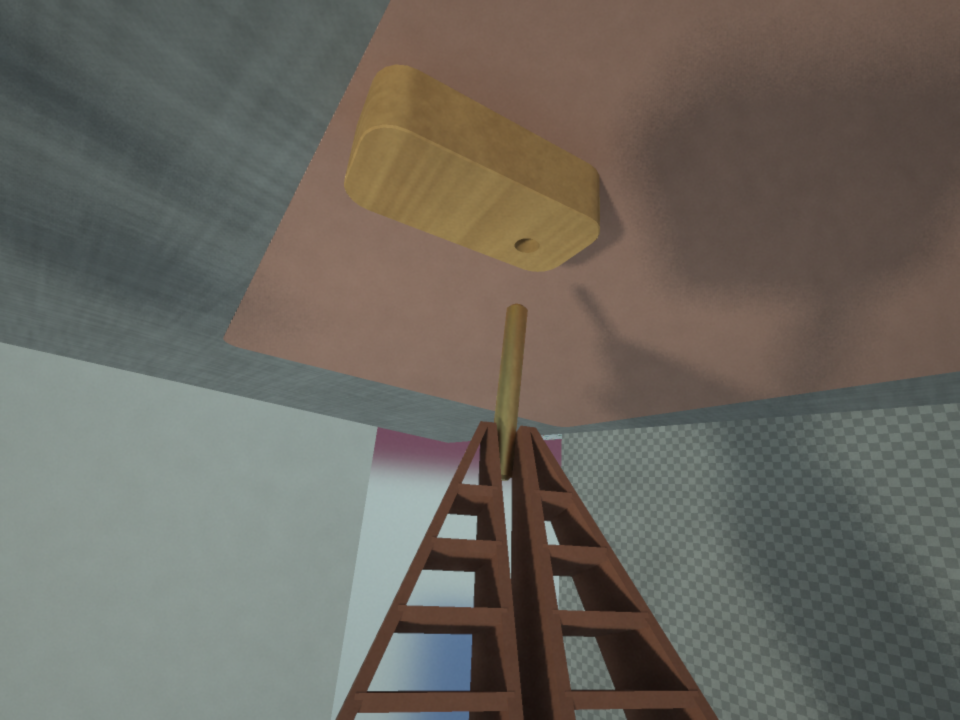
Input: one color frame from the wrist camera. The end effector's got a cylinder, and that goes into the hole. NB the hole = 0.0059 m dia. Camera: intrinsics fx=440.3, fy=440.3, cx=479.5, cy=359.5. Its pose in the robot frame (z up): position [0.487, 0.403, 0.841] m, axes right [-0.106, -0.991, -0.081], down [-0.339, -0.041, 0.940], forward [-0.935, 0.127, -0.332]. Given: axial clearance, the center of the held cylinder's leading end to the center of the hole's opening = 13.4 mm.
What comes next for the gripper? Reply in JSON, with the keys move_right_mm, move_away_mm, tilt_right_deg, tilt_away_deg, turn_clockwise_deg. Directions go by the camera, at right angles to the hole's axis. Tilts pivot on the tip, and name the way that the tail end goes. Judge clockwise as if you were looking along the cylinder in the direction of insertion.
{"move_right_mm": 1.4, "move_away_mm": -5.3, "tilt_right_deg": 2, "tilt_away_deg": 1, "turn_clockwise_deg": 0}
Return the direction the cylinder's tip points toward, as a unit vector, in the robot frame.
[-0.02, -0.04, -1.00]
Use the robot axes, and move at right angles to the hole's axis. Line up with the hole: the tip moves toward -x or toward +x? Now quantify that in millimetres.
5.3 mm +x
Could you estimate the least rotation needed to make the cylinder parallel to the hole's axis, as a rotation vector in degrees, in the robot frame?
[2, -1, 0]
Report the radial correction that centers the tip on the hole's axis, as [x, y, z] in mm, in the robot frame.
[5.3, -1.7, 0.0]
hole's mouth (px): (526, 245)
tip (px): (517, 307)
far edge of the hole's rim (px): (526, 252)
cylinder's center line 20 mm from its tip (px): (509, 387)
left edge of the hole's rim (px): (514, 245)
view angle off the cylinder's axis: 62.7°
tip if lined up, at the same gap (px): (524, 296)
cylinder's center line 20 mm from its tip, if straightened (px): (512, 387)
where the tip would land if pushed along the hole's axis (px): (520, 258)
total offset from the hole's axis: 5.5 mm
